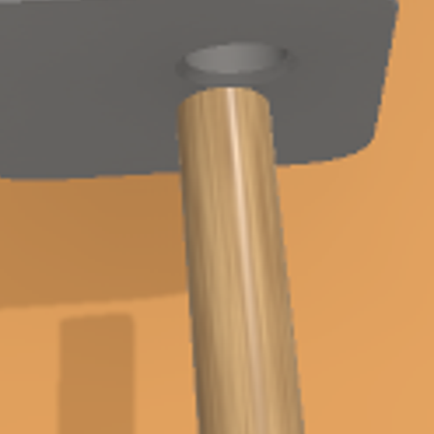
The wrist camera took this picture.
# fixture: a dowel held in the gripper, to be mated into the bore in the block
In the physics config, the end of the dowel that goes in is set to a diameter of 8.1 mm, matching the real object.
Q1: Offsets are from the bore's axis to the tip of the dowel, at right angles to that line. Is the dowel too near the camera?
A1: No
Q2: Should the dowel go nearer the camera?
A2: Yes
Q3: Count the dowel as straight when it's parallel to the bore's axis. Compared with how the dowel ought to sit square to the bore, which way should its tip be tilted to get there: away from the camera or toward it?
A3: Toward it
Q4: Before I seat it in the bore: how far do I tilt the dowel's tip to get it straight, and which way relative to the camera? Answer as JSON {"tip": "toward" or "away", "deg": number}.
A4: {"tip": "toward", "deg": 9.9}
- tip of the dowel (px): (222, 110)
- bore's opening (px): (237, 65)
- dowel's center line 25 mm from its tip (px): (248, 403)
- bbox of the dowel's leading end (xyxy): [176, 87, 268, 132]
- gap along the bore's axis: 0.33 cm
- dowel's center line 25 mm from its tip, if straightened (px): (238, 418)
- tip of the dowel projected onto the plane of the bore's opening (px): (220, 74)
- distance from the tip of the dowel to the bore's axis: 0.24 cm
